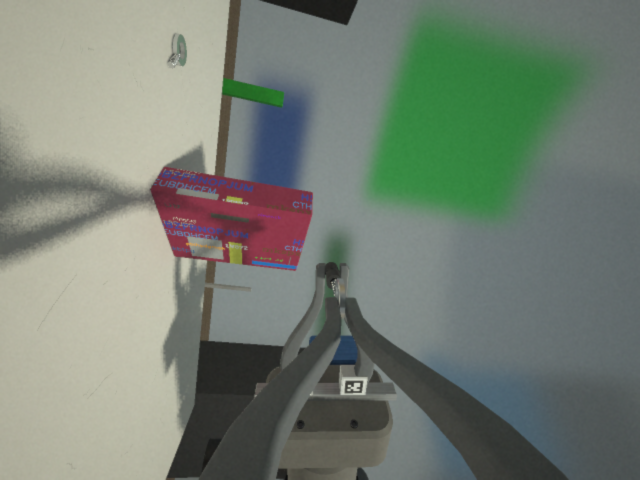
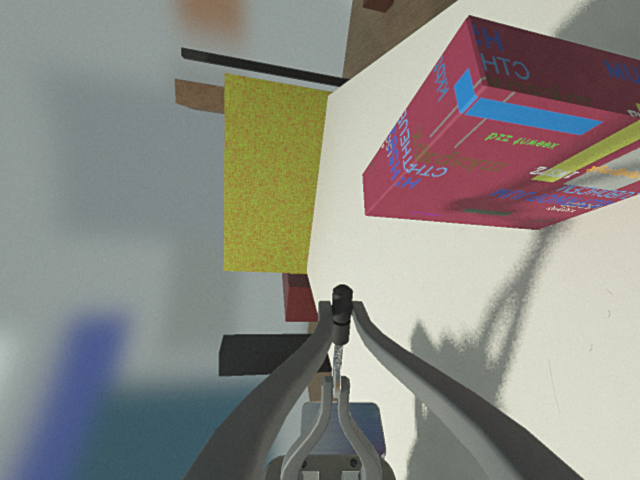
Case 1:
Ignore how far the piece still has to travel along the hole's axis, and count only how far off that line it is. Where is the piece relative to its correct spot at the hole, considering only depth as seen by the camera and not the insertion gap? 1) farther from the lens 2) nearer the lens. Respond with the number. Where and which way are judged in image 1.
2

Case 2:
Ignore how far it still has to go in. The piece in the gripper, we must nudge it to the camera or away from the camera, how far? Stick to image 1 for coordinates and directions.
Away from the camera, 1.7 mm.

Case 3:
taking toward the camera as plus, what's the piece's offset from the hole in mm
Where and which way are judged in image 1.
+1.7 mm
